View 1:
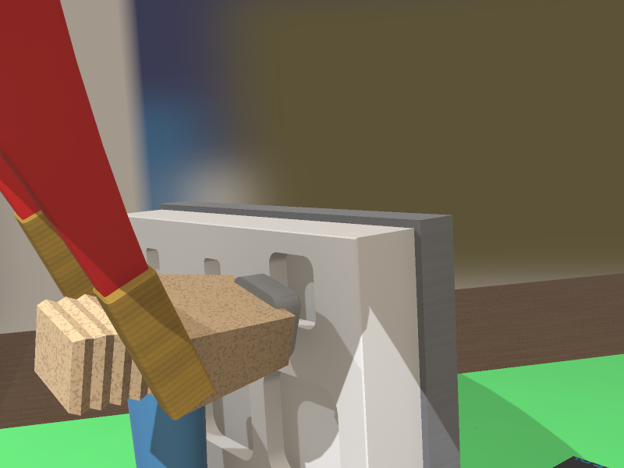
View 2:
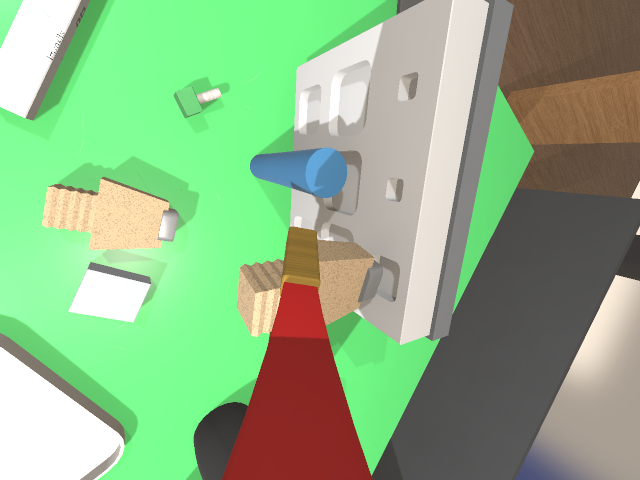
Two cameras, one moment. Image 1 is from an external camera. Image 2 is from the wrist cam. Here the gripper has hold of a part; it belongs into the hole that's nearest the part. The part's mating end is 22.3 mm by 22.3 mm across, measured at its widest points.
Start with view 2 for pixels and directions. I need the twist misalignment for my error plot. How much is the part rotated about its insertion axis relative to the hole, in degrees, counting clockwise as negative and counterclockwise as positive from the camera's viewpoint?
-15°

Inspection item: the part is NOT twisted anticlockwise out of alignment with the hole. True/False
True

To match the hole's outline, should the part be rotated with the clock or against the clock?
against

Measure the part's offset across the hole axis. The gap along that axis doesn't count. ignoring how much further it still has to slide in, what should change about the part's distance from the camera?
make it closer

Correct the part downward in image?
Yes

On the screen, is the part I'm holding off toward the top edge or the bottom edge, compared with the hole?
top

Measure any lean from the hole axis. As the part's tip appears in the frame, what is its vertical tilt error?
Tip tilted up

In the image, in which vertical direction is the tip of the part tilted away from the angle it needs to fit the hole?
Up
